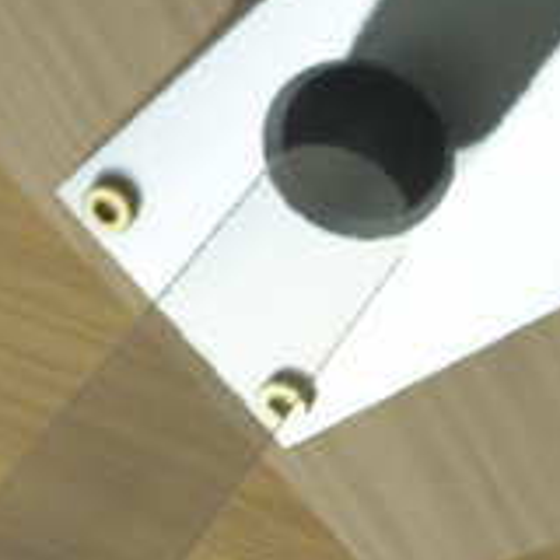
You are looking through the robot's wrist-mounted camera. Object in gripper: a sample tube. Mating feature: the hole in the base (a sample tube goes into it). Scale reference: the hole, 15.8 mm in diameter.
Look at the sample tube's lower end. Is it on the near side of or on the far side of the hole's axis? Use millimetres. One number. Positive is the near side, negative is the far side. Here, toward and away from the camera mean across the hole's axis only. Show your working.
Tip at (333, 213), hole at (354, 153)
Gap along the axis ≈ 8.3 mm
Pushed straight in, it lands at (370, 166)
Its miss has a component of 1.2 px to the far side
Scale that way ≈ 9.52 px/mm
Offset = 1.2 / 9.52 = 0.1 mm
So: -0.1
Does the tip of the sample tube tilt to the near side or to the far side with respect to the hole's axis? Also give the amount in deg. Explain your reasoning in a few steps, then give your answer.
If it were straight, the sample tube would be seen about 38° from end-on
It's seen about 41° from end-on
Its back end leans 41 - 38 = 3° to the far side, so its tip points to the near side
So: 3° to the near side
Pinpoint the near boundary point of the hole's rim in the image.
(404, 91)
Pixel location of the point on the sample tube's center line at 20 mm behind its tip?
(230, 344)
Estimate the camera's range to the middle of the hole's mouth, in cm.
15.5 cm
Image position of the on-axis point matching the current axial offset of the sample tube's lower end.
(316, 199)
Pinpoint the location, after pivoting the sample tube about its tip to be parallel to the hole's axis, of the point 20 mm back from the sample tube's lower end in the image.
(232, 338)
